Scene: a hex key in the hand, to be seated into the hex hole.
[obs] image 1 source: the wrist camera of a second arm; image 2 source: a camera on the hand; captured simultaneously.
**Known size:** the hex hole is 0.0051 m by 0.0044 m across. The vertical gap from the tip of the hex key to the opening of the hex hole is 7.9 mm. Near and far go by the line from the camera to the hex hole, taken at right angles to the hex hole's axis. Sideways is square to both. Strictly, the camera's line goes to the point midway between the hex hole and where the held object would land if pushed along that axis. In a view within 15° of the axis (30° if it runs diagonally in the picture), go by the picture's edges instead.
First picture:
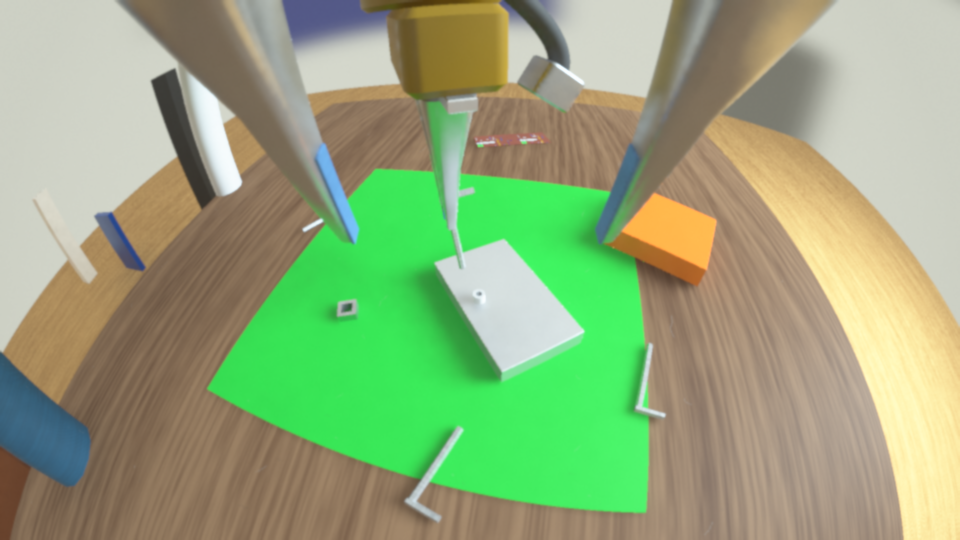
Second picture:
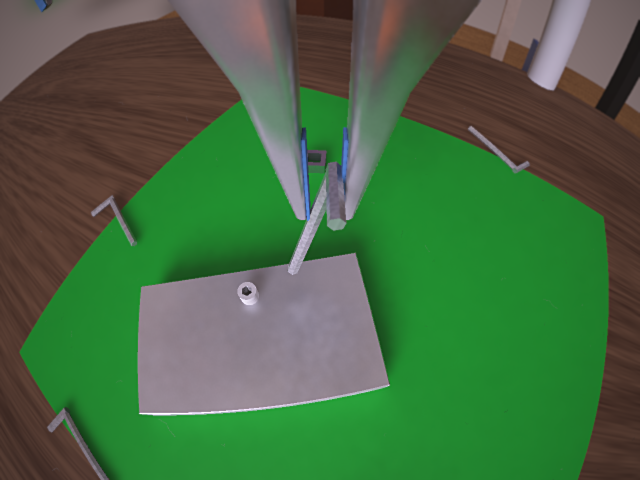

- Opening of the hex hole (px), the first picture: x=478, y=293
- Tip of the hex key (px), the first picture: x=462, y=268
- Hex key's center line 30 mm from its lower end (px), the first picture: x=454, y=230
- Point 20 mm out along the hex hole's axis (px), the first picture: x=478, y=273
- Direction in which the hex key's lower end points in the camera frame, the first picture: [0.18, 0.86, 0.47]
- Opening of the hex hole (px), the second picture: x=246, y=290
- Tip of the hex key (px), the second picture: x=292, y=270
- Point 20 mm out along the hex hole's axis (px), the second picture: x=235, y=270
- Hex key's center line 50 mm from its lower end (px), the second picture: x=329, y=184
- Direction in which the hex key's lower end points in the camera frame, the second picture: [-0.30, 0.56, 0.77]
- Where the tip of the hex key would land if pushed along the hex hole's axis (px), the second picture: x=294, y=278
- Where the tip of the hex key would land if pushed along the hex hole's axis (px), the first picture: x=463, y=275

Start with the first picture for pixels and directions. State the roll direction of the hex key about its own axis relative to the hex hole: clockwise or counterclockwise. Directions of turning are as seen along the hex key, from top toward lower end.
Clockwise

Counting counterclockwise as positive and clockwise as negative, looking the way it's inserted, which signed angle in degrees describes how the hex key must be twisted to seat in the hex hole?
11°

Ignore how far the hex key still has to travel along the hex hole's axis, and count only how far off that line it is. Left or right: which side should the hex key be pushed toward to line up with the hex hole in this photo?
right

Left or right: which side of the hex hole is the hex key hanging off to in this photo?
left

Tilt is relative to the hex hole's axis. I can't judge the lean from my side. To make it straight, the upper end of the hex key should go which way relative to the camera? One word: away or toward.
toward

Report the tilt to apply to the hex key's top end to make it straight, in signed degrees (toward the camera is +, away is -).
+16°

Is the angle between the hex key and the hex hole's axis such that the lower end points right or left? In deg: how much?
Right, 8 degrees

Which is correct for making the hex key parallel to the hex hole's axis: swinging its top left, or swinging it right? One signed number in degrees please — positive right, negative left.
8

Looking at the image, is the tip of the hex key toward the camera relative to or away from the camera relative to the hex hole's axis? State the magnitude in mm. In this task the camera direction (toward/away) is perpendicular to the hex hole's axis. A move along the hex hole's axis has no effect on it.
Away, 18.9 mm
